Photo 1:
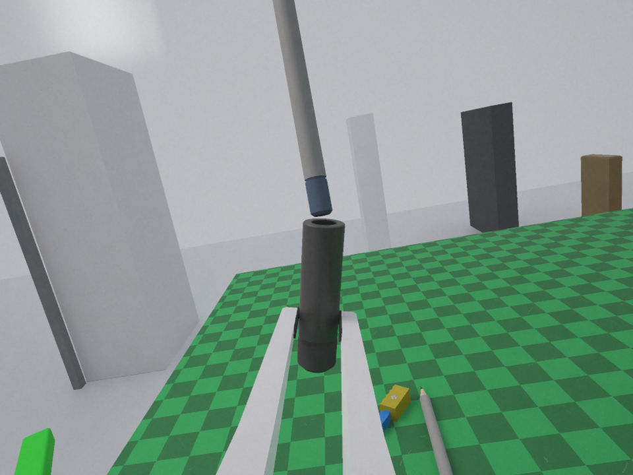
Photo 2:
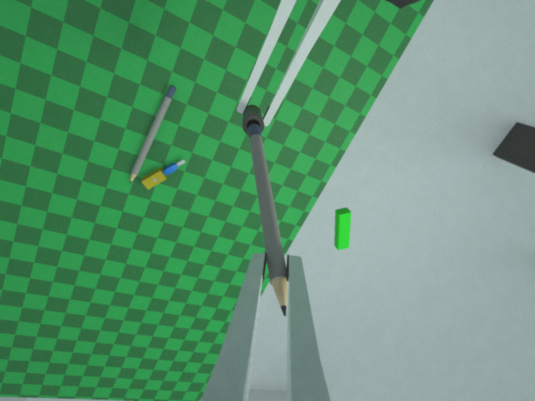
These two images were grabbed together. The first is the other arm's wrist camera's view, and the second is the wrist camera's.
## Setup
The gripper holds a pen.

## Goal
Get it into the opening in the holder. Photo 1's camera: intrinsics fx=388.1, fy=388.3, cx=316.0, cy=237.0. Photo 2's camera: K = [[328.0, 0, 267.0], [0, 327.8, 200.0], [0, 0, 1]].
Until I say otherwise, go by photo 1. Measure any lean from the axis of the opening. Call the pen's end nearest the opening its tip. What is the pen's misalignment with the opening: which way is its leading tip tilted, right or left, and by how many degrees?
Right, 13 degrees
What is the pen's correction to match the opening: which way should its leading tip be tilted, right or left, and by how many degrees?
Left, 13 degrees
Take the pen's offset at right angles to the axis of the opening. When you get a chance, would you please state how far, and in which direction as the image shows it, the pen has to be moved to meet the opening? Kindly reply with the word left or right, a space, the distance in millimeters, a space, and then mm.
right 0.8 mm
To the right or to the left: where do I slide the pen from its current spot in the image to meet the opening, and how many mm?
To the right, 0.8 mm
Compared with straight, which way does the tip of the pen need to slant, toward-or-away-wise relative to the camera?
Away from the camera
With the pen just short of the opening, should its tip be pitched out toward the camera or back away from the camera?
Back away from the camera
